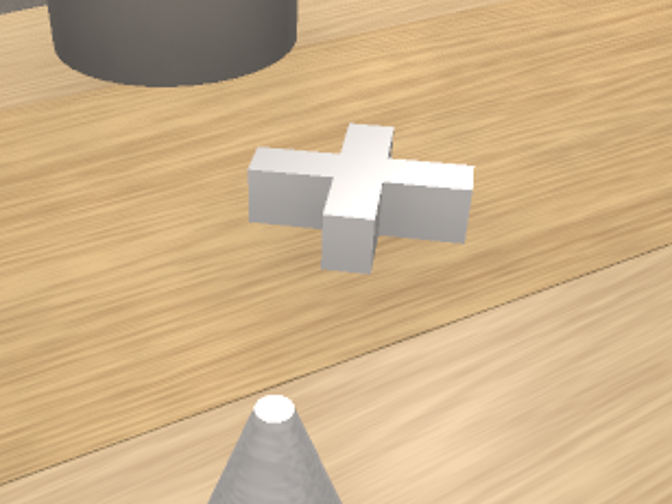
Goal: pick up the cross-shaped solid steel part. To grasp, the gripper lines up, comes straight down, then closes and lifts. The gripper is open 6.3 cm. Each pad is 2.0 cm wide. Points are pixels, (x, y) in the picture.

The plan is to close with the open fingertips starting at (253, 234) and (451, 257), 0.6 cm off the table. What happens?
It's held firmly, and lifts cleanly.
